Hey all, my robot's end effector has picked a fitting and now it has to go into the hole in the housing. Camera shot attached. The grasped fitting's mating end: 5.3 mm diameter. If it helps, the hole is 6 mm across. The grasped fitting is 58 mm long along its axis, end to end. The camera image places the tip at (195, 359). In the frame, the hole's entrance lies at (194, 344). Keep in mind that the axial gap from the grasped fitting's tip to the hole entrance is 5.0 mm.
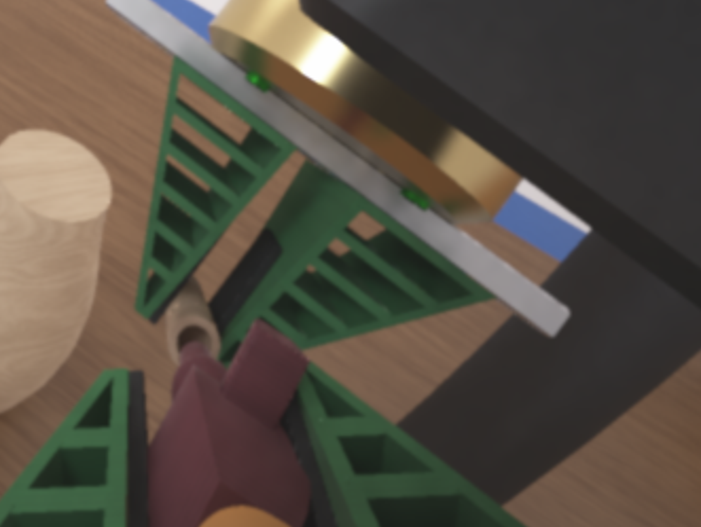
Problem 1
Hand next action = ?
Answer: It's lined up and straight, so push it straight in.
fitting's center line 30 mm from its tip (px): (225, 492)
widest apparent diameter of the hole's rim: 39 px
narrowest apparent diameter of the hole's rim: 35 px
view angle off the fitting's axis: 23°
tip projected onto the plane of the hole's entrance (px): (192, 345)
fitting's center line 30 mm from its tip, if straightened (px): (225, 492)
